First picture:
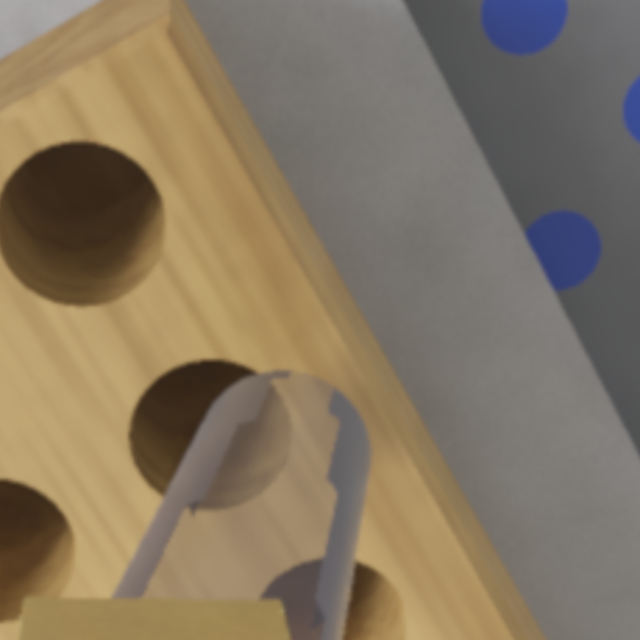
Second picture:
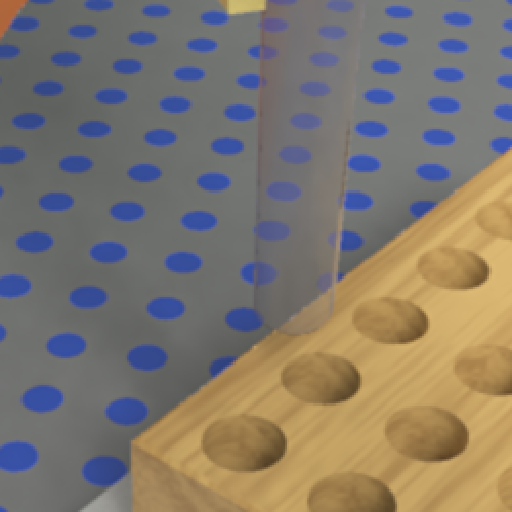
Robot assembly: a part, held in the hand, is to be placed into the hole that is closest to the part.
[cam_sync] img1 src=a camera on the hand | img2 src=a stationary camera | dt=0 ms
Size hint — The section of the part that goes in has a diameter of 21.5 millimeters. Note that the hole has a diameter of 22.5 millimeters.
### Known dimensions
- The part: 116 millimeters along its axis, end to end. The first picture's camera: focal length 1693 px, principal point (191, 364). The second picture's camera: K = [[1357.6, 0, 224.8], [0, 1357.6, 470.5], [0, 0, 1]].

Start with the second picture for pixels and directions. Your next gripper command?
Swing the part's back end 12° away from the camera, pivoting on its tip. Move the part 9 mm right and 5 mm toward the camera. Then slide it straight in.

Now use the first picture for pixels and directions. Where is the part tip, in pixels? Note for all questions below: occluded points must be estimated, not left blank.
(285, 451)

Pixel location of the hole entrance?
(210, 435)

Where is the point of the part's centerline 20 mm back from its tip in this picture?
(267, 503)

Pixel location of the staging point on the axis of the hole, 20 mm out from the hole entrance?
(217, 496)

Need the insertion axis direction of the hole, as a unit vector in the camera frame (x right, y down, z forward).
[-0.03, -0.34, 0.94]

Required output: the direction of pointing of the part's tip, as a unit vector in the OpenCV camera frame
[0.15, -0.24, 0.96]

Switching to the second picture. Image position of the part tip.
(293, 306)

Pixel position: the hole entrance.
(321, 378)

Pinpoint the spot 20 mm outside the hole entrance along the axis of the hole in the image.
(327, 320)

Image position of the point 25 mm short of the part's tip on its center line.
(297, 240)

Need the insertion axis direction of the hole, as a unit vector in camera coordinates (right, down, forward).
[-0.03, 0.72, 0.69]

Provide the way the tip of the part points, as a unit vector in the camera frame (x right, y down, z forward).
[0.00, 0.56, 0.83]

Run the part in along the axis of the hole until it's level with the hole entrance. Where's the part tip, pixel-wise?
(288, 364)

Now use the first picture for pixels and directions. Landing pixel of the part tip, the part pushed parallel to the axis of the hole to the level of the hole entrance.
(272, 394)

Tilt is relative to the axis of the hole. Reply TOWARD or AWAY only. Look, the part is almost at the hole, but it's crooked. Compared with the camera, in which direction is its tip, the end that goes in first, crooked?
AWAY
